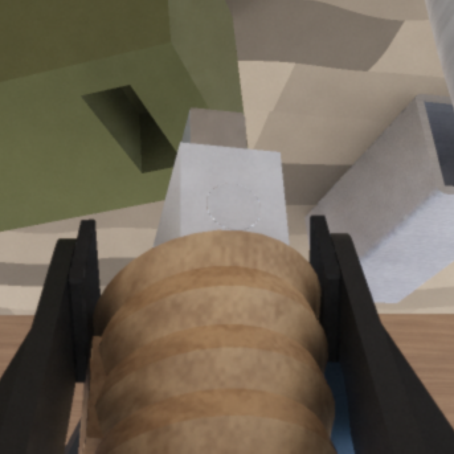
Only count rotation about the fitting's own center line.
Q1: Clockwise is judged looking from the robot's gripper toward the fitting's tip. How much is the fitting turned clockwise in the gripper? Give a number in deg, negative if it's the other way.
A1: 11.1
